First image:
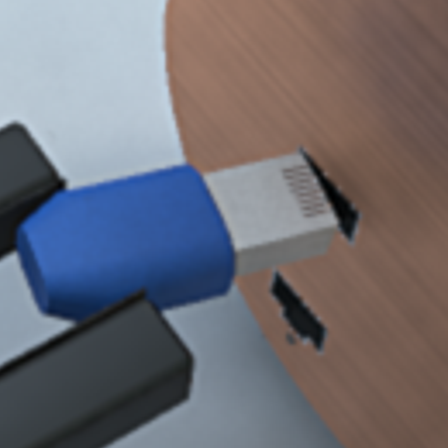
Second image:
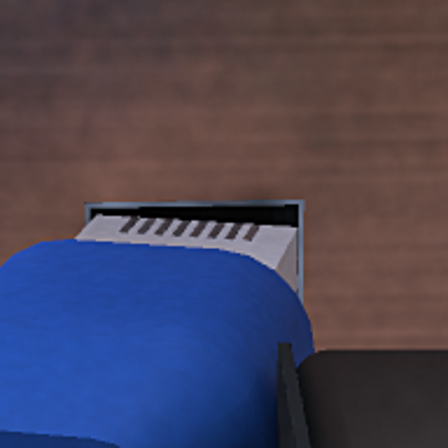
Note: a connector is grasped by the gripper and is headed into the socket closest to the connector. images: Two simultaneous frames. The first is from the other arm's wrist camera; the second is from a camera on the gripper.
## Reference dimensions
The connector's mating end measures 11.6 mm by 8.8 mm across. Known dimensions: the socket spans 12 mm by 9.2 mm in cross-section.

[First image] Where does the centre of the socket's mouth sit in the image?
[326, 195]
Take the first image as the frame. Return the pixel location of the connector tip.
[315, 202]
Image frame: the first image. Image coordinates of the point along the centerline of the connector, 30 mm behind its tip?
[95, 255]
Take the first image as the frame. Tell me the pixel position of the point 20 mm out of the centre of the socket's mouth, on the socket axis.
[199, 270]
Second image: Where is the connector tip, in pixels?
[196, 277]
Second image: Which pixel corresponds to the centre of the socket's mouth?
[194, 263]
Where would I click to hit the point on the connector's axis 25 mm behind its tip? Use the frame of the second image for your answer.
[101, 417]
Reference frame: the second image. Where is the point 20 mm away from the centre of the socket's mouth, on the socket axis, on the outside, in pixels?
[219, 417]
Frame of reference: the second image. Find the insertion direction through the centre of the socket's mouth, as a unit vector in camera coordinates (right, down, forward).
[-0.03, -0.15, 0.99]
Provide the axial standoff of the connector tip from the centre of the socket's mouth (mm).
2 mm
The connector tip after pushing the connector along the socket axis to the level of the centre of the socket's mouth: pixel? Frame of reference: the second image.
[194, 265]
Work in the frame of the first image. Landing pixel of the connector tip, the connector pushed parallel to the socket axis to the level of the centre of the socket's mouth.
[326, 195]
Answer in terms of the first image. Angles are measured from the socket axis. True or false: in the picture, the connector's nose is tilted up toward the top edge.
False
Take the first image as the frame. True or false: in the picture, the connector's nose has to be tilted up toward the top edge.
True
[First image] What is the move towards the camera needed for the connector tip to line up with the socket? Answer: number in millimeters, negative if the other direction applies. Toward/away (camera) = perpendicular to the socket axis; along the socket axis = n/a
0
